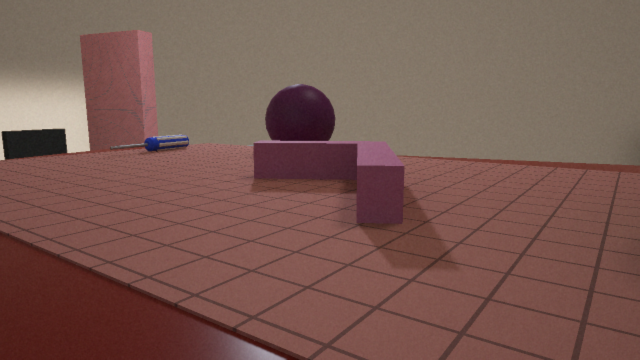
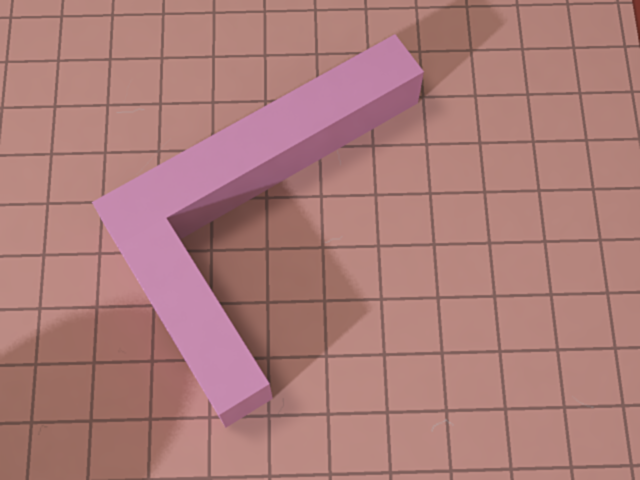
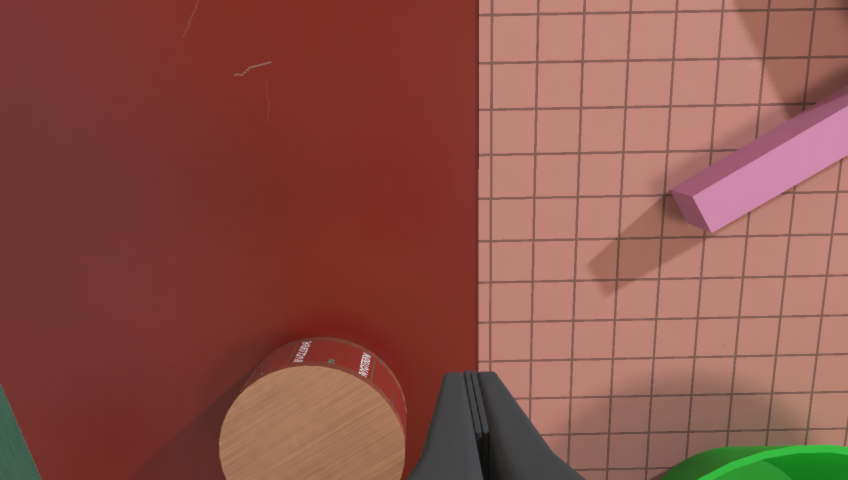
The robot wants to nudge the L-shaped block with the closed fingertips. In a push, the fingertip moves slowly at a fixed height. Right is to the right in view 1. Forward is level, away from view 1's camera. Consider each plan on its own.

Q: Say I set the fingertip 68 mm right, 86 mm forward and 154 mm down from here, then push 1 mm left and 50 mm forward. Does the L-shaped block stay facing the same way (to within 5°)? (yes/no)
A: yes

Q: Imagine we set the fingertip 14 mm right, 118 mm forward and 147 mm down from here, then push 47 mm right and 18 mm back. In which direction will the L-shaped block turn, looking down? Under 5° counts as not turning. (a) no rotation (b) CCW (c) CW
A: b

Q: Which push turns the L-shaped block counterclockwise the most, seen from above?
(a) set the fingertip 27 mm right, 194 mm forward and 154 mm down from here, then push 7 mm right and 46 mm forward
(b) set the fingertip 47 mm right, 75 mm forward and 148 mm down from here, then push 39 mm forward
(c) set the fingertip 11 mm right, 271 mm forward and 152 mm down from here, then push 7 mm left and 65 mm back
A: (c)

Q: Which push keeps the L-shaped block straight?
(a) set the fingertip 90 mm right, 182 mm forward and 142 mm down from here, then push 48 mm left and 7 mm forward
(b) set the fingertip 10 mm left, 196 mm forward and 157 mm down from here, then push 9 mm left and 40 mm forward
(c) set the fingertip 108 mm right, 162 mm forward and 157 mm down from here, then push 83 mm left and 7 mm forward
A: (a)

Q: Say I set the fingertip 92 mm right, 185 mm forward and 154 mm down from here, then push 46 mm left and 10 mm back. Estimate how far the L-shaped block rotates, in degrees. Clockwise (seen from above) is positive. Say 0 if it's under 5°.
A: 19

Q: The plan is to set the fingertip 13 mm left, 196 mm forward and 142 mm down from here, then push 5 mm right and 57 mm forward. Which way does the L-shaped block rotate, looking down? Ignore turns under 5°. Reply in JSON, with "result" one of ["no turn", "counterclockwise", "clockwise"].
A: {"result": "clockwise"}

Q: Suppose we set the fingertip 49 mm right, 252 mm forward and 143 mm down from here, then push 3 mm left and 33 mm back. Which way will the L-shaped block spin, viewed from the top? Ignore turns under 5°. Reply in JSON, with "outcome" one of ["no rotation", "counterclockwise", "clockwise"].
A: {"outcome": "no rotation"}

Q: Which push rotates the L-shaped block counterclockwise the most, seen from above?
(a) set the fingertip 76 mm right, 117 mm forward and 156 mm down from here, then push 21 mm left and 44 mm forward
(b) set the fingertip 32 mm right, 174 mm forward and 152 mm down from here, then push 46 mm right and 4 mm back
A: (b)
